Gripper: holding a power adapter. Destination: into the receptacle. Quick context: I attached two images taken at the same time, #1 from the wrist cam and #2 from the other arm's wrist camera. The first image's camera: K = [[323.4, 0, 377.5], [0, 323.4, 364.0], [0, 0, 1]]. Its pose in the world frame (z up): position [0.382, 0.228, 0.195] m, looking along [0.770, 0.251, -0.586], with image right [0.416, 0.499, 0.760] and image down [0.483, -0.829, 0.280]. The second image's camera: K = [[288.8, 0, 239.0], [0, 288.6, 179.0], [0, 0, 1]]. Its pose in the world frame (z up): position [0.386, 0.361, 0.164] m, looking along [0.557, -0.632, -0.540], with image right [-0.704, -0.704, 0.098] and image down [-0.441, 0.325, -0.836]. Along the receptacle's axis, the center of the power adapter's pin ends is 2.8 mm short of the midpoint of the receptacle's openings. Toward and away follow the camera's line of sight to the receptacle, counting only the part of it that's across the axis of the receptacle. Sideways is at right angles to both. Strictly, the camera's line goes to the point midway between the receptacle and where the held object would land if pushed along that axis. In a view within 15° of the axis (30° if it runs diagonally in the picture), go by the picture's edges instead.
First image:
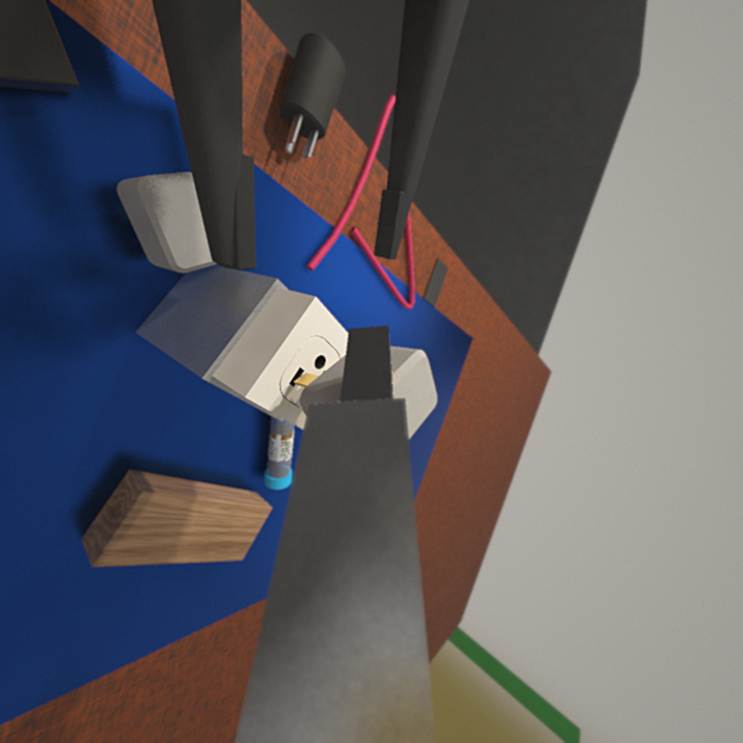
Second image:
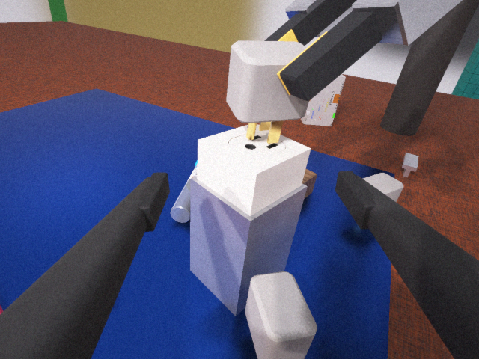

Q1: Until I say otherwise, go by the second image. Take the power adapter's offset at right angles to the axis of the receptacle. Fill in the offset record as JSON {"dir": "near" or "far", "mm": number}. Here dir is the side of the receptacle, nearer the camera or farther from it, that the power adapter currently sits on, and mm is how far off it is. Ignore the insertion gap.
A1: {"dir": "far", "mm": 3.5}
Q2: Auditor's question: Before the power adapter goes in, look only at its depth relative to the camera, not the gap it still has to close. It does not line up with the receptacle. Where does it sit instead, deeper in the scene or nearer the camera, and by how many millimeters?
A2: Deeper in the scene, 3.5 mm
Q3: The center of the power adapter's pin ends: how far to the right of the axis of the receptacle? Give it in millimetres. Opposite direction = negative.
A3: 0.6
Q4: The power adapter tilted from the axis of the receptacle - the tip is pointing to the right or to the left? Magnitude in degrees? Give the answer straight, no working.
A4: left, 2°
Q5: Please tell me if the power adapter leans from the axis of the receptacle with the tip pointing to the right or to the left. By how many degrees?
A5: left, 2°
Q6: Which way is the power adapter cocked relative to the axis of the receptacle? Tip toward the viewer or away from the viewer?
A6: away
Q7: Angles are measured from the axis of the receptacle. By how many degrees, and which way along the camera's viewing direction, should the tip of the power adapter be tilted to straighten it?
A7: 9° toward the camera
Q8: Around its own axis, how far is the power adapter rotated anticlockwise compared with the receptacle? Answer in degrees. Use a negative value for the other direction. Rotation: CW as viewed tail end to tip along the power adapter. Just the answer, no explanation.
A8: -26
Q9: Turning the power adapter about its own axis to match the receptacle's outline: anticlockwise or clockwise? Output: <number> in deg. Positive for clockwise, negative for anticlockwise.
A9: -26
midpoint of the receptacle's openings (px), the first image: (312, 373)
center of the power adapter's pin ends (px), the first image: (315, 383)
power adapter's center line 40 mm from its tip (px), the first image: (388, 403)
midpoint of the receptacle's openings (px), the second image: (257, 144)
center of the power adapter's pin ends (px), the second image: (259, 137)
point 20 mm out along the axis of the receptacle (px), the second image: (262, 109)
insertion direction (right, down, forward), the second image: [-0.10, 0.84, 0.54]
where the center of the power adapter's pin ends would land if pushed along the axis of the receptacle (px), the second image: (259, 141)
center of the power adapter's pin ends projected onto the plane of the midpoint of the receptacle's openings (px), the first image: (310, 381)
